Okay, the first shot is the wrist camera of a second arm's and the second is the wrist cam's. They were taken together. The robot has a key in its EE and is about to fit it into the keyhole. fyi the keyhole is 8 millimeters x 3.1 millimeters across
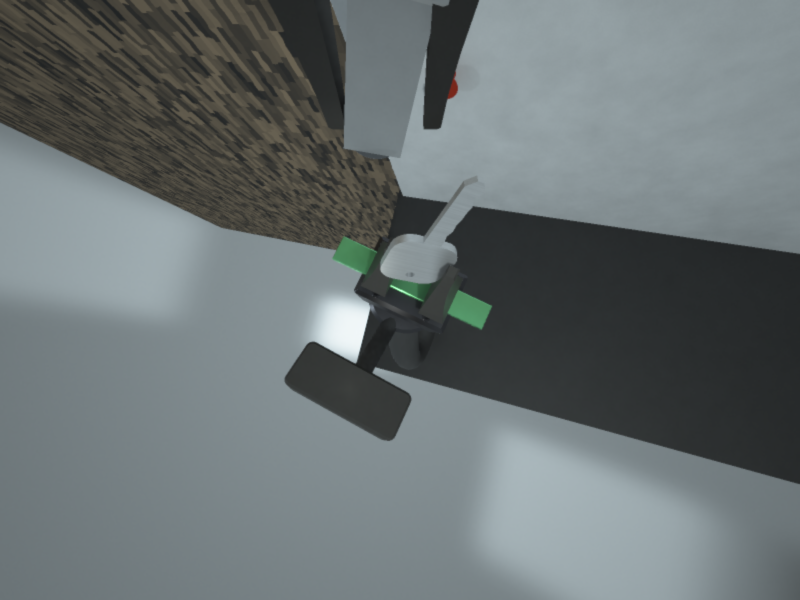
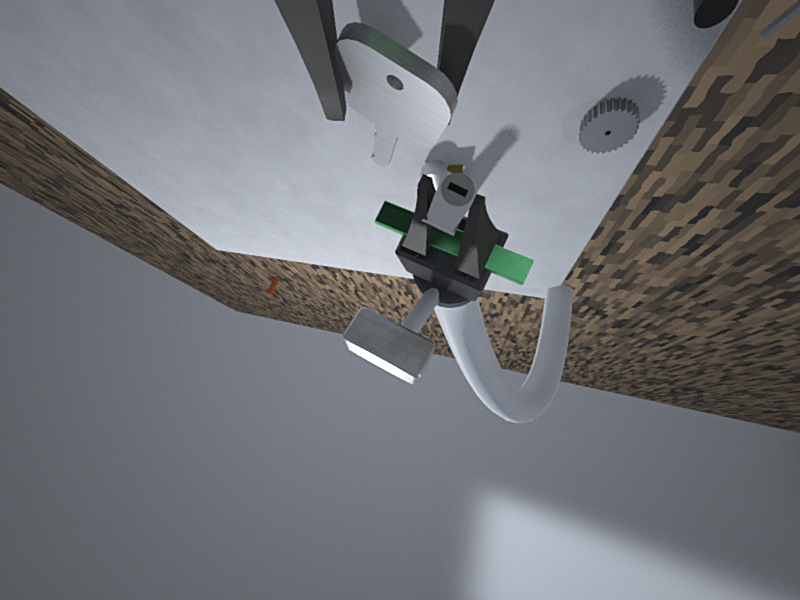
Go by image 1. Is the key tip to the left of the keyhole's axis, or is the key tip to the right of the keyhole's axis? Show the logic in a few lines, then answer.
Tip at [480, 179], keyhole at [373, 139]
Gap along the axis ≈ 2.7 mm
Pushed straight in, it lands at [485, 172]
Its miss has a component of 116.2 px right
Scale that way ≈ 3.7 px/mm
Offset = 116.2 / 3.7 = 31.4 mm
Answer: right
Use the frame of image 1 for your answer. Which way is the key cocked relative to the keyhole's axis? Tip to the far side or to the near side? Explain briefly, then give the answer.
Tip at [480, 179]
50 mm back along its center line: [412, 268]
If it were straight, that would be at [430, 262]
The difference has a component of 12.8 px to the near side
At about 2.0 px/mm, that's 12.8 / 2.0 = 6.4 mm
Its rear end leans asin(6.4 / 50) = 7° that way, so its tip points to the far side
Answer: far side
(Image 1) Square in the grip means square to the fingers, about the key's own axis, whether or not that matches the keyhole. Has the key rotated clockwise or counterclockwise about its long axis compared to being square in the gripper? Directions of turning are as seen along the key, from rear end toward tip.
clockwise
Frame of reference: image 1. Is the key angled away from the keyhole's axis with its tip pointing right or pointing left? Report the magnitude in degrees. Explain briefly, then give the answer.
Tip at [480, 179]
50 mm back along its center line: [412, 268]
If it were straight, that would be at [430, 262]
The difference has a component of 16.0 px left
At about 2.31 px/mm, that's 16.0 / 2.31 = 6.9 mm
Its rear end leans asin(6.9 / 50) = 8° that way, so its tip points right
Answer: 8 degrees right
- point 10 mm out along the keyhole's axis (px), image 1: [369, 168]
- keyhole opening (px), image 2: [457, 189]
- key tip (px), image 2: [379, 161]
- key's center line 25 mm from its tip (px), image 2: [385, 133]
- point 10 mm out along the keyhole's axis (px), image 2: [463, 178]
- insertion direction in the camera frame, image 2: [-0.03, 0.04, 1.00]
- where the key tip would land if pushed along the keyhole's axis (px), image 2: [380, 165]
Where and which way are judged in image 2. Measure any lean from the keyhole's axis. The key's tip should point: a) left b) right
b
